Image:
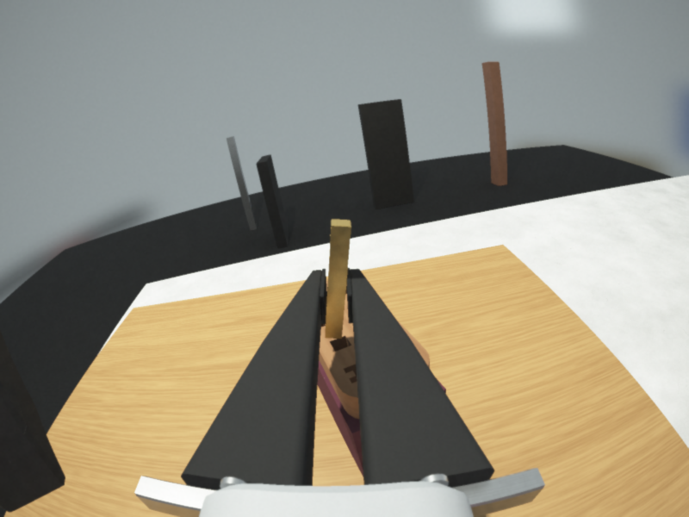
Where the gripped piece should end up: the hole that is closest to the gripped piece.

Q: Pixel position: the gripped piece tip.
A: (333, 333)

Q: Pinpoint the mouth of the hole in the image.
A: (340, 343)

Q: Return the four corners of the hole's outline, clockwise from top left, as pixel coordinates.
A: (329, 341), (345, 335), (351, 345), (335, 351)

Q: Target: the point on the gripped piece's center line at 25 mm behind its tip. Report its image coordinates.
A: (336, 289)

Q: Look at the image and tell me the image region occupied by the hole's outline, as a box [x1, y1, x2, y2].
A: [329, 335, 351, 351]

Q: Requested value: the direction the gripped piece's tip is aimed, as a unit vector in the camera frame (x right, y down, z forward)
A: [-0.07, 0.91, 0.42]

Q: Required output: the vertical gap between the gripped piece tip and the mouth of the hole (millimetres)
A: 7.6 mm

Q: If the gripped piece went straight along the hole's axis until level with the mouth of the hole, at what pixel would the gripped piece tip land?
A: (336, 345)

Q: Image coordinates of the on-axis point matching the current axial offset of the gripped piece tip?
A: (337, 331)

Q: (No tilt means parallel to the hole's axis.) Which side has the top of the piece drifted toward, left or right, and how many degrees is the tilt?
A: Right, 14°

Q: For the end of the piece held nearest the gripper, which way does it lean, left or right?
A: right

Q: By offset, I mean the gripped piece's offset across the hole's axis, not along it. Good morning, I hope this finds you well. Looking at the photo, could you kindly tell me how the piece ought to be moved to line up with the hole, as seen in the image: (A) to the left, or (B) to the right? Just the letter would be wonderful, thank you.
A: B

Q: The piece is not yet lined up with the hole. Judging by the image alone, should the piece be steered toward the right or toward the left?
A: Toward the right

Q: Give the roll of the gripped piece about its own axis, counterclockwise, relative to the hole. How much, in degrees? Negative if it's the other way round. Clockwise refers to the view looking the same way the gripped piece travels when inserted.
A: -20
